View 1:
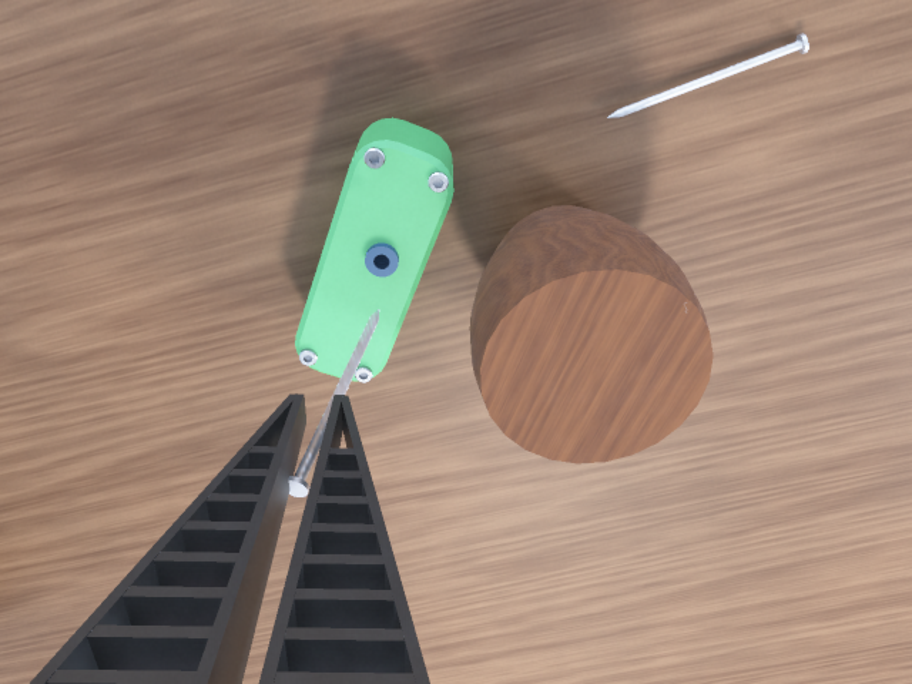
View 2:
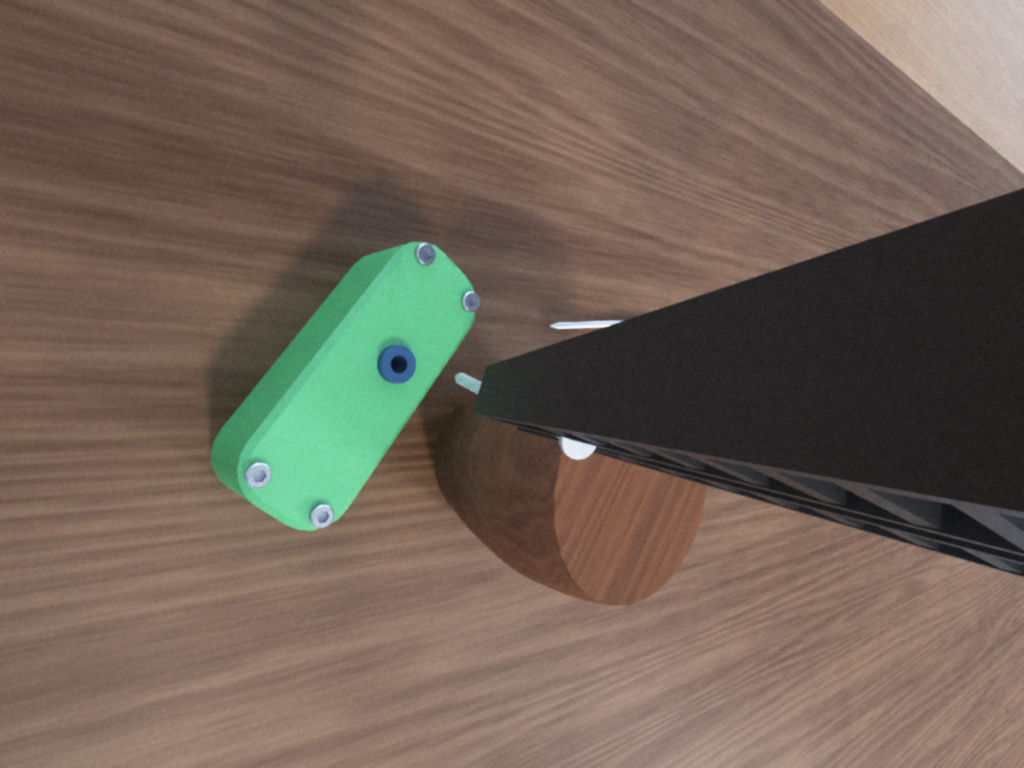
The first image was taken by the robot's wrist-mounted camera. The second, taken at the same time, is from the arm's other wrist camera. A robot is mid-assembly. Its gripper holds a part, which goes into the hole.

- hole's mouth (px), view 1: [381, 261]

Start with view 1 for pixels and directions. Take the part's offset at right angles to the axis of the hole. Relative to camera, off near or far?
Far

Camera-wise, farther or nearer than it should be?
Farther
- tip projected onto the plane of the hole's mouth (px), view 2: [400, 372]
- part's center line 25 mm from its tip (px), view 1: [345, 379]
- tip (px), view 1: [378, 309]
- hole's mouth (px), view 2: [399, 364]
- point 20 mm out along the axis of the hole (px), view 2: [443, 365]

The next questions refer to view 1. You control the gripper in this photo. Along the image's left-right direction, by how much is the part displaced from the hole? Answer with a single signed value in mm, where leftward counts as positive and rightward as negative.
-1.4 mm

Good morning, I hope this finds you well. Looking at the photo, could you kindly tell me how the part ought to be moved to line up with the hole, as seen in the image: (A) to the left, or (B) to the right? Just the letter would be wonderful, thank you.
A
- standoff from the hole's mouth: 0.0243 m

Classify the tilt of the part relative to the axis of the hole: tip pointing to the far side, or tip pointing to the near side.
near side

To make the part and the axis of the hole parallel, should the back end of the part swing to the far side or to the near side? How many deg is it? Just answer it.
14 degrees to the near side
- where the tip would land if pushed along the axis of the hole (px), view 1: [385, 267]
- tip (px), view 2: [455, 375]
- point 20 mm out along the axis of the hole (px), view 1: [375, 295]
